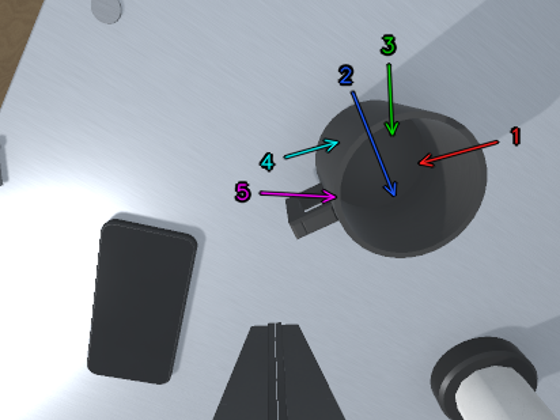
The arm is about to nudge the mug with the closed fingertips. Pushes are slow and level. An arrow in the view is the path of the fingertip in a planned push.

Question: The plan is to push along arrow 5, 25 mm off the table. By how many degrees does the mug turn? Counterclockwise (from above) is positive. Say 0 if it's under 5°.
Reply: 24
